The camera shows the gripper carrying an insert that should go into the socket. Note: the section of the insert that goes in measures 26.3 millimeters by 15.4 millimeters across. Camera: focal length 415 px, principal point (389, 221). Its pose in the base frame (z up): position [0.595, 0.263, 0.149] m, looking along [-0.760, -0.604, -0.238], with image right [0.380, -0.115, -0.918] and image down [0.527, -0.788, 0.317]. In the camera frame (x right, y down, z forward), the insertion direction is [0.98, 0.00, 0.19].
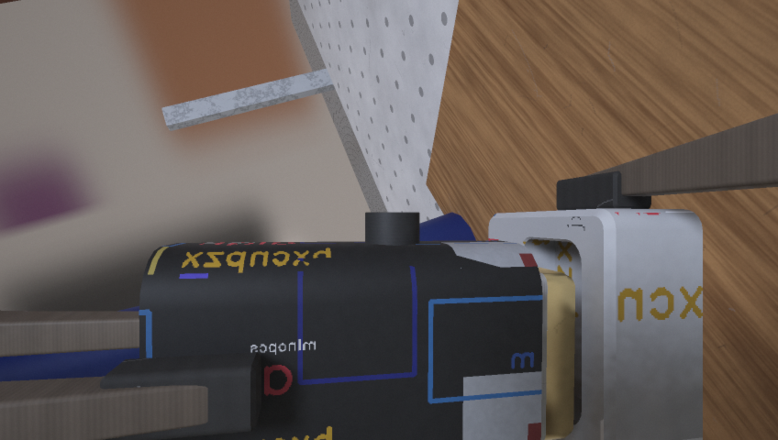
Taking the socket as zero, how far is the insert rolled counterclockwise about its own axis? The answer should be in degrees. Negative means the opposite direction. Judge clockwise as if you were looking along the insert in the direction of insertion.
-1
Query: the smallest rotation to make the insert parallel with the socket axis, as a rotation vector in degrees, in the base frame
[0, 0, 0]
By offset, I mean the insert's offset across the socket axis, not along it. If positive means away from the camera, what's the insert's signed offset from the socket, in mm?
-2.5 mm
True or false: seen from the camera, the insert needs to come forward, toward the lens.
False
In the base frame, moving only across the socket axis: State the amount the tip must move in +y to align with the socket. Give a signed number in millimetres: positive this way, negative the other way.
0.2
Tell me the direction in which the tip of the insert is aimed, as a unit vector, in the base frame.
[0.23, -0.23, -0.95]
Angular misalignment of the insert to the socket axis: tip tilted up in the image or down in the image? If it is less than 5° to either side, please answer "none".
none
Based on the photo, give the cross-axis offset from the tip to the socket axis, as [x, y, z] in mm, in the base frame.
[-4.2, 0.2, -1.1]
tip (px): (548, 343)
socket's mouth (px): (546, 322)
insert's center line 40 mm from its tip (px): (313, 357)
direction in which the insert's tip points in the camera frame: [0.98, 0.00, 0.19]
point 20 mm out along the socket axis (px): (441, 327)
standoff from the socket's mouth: 1.8 mm
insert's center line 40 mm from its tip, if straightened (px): (313, 357)
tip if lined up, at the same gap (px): (537, 323)
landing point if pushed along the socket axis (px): (557, 342)
